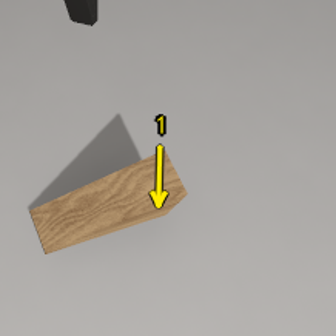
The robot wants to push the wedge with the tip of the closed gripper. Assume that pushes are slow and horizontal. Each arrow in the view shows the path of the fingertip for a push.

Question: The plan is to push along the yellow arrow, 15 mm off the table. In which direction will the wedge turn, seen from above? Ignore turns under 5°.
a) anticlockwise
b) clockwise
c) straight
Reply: b
